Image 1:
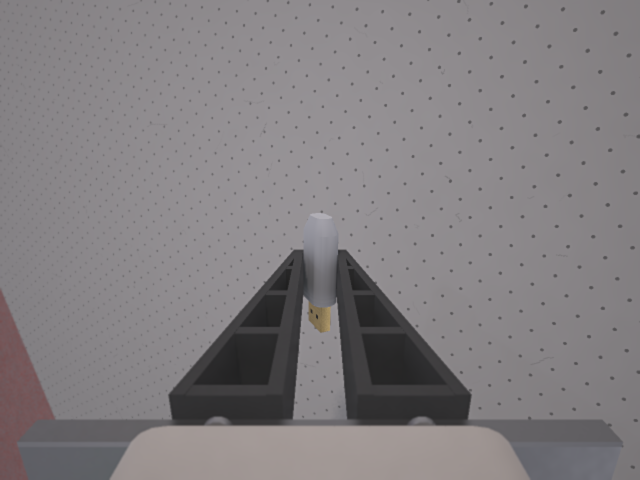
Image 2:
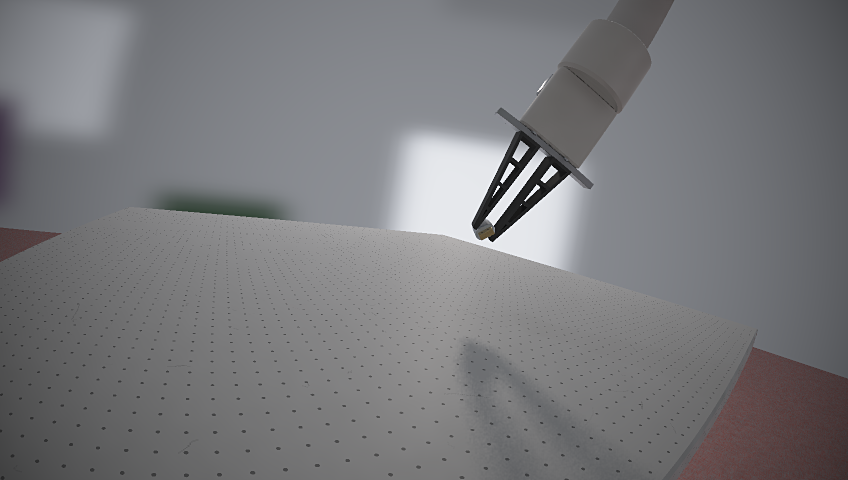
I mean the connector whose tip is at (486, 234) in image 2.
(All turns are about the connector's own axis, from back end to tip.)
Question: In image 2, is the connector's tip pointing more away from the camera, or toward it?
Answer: toward

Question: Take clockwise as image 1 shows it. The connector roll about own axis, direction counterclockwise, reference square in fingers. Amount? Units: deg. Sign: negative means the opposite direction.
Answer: +26

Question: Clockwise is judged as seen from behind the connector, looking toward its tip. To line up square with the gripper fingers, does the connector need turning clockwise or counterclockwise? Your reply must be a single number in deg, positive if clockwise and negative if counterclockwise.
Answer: +26

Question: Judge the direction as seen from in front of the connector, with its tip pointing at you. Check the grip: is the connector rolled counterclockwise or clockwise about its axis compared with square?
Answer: clockwise

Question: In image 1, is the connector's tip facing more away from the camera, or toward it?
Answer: away
